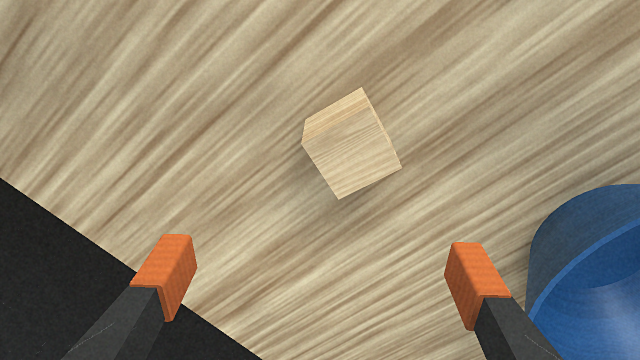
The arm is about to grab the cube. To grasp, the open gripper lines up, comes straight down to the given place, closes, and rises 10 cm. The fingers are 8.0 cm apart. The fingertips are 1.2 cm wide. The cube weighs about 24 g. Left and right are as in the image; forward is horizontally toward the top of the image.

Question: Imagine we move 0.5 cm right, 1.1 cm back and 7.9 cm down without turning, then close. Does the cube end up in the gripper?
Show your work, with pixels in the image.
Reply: Open fingertips: (256, 171) and (407, 175)
Their height above the table: 1.4 cm
Way in: clear.
The fingers overlap it by 2.0 cm from their tips.
They meet a corner or a slope.
That's too steep for friction to hold.
Answer: No
